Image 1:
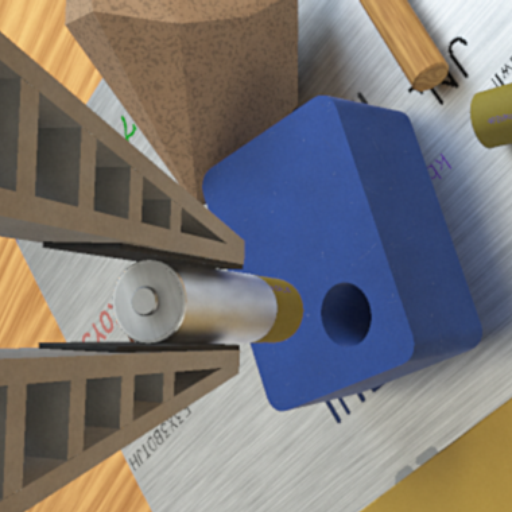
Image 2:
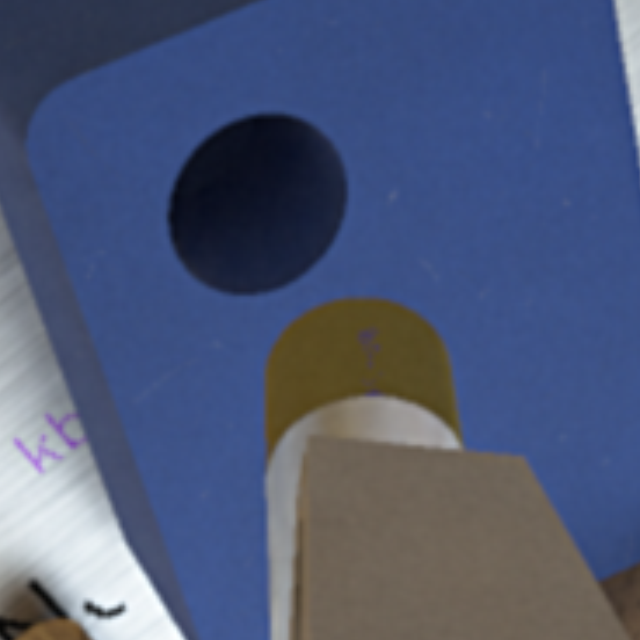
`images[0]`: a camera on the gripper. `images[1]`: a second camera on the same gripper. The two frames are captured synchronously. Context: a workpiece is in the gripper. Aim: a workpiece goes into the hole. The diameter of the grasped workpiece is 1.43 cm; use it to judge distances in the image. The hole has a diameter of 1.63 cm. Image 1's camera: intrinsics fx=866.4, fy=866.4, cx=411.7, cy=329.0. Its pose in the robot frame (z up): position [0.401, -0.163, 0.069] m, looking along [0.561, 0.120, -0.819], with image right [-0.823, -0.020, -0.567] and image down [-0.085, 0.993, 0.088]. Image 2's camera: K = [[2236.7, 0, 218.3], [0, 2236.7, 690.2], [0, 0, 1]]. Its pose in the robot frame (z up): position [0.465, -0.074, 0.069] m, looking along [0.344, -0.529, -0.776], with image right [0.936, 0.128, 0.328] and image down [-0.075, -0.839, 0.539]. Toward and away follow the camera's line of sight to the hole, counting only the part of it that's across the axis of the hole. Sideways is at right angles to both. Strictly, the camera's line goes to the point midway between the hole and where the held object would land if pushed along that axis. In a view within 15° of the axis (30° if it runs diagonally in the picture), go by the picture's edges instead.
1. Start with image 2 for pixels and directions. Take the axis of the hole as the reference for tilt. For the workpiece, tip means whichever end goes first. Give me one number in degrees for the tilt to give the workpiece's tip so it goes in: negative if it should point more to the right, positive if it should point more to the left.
+18°
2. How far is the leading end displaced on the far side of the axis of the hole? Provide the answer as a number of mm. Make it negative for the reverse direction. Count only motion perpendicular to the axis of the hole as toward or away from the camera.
+1.0
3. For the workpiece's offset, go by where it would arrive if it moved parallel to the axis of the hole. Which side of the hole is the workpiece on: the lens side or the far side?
the far side
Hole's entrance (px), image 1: (345, 314)
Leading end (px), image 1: (274, 310)
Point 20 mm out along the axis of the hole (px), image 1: (291, 321)
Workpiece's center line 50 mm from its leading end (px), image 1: (147, 301)
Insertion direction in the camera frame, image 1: [0.57, -0.09, 0.82]
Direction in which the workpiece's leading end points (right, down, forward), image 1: [0.27, 0.01, 0.96]
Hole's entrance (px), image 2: (258, 206)
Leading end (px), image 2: (357, 377)
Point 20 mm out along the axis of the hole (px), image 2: (346, 301)
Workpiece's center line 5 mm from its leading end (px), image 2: (360, 412)
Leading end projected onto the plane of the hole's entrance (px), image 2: (237, 240)
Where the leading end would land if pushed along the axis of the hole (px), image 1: (350, 303)
